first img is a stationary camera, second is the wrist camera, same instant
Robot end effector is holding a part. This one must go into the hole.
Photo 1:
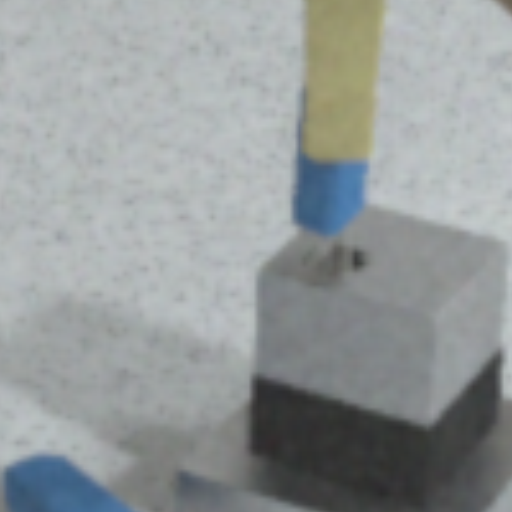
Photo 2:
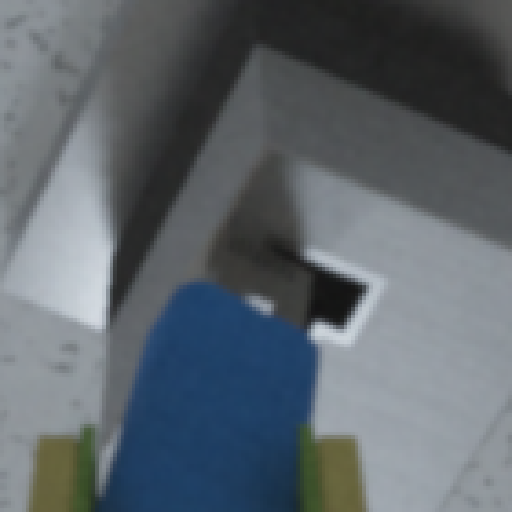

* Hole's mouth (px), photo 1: (338, 259)
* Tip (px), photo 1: (323, 269)
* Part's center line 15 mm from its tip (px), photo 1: (328, 214)
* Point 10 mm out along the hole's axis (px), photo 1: (340, 219)
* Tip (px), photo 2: (249, 270)
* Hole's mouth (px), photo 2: (309, 289)
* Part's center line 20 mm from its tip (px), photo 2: (227, 374)
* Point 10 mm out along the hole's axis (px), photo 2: (314, 337)
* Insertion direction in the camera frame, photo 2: [0.00, -0.42, 0.91]
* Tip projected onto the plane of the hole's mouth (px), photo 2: (249, 264)
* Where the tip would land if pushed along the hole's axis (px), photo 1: (323, 273)
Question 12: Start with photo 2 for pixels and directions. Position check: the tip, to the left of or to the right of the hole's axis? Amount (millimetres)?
6 mm left
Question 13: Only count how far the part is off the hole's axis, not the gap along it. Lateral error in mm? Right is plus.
-6 mm
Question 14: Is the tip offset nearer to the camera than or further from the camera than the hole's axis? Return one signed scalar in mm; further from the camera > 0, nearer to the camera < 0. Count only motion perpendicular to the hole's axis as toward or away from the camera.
-4
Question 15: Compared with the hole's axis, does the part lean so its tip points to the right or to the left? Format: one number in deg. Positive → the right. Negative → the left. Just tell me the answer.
8
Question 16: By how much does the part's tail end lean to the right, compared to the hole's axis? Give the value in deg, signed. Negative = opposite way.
-8
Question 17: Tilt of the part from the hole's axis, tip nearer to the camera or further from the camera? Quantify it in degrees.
1 degree nearer
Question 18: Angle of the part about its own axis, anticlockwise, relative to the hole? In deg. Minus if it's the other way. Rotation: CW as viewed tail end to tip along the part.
-3
